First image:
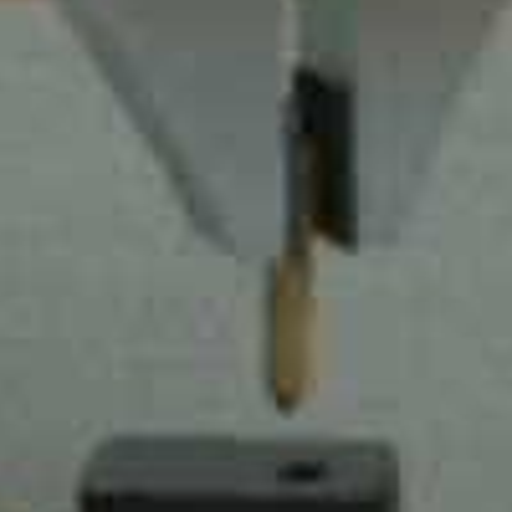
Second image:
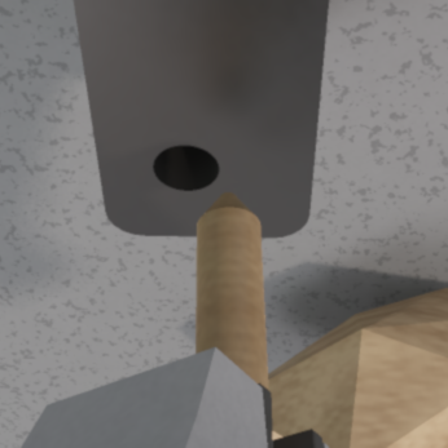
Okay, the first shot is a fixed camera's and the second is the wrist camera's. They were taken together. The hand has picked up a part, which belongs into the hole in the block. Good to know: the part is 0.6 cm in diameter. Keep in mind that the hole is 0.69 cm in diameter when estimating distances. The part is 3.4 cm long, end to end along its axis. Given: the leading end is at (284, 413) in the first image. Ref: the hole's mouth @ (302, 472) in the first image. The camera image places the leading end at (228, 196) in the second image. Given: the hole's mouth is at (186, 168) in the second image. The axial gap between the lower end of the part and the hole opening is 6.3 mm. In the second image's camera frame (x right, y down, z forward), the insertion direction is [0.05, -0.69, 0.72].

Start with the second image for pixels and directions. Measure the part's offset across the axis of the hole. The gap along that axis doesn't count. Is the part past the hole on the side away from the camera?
No
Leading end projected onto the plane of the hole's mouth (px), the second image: (229, 150)
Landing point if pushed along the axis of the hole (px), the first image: (286, 460)
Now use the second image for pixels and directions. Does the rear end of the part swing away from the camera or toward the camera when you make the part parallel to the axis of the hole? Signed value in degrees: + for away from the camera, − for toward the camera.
-3
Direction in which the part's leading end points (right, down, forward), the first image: [-0.06, 0.91, 0.40]
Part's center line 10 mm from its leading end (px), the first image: (286, 337)
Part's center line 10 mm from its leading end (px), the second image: (229, 284)
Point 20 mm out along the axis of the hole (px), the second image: (173, 332)
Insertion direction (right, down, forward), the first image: [0.00, 0.90, 0.43]
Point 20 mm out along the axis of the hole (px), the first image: (296, 322)
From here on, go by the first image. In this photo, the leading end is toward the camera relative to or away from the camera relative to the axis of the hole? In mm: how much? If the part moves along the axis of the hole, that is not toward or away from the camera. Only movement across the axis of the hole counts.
Away, 5 mm
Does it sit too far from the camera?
Yes.
